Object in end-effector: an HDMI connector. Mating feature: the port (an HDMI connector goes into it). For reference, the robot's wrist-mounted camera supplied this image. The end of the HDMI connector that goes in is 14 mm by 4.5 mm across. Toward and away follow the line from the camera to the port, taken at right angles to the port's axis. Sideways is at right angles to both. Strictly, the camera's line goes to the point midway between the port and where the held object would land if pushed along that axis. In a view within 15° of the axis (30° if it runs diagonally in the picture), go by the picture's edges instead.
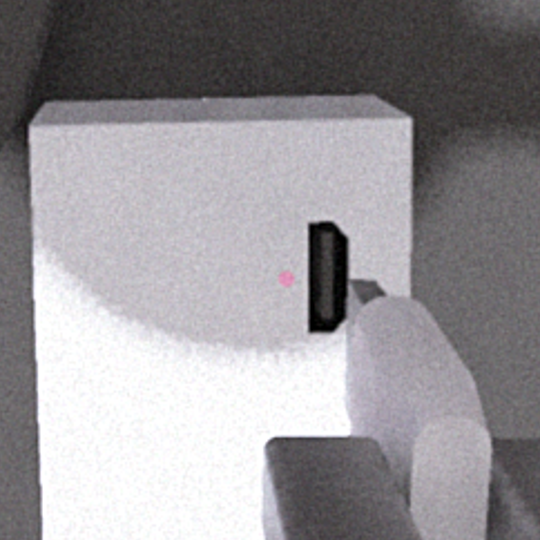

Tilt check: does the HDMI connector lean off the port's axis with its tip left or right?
right
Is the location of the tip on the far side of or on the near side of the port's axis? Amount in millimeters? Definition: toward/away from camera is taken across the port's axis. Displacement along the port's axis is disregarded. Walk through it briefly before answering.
Tip at (366,342), port at (328,277)
Gap along the axis ≈ 23.9 mm
Pushed straight in, it lands at (324,270)
Its miss has a component of 7.8 px to the near side
Scale that way ≈ 7.61 px/mm
Offset = 7.8 / 7.61 = 1.0 mm
=> 1.0 mm to the near side
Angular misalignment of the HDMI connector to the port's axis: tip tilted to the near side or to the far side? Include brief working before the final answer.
Tip at (366,342)
20 mm back along its center line: (420,449)
If it were straight, that would be at (420,434)
The difference has a component of 13.6 px to the far side
At about 11.46 px/mm, that's 13.6 / 11.46 = 1.2 mm
Its back end leans asin(1.2 / 20) = 3° that way, so its tip points to the near side
=> near side
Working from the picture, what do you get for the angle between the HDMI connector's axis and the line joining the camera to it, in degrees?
28
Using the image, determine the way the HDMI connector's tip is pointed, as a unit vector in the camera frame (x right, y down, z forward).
[0.03, -0.18, 0.98]
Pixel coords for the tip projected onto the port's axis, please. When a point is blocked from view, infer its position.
(371,350)
